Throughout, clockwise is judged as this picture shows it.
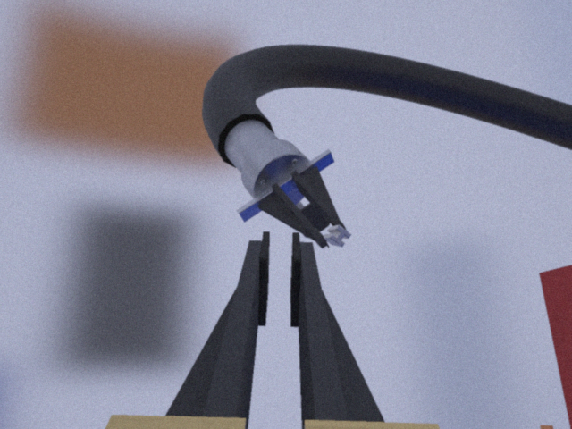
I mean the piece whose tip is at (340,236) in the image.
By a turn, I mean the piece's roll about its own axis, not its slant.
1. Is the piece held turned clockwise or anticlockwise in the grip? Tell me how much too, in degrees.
18.8° anticlockwise

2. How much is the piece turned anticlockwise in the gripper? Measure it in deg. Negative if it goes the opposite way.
18.8
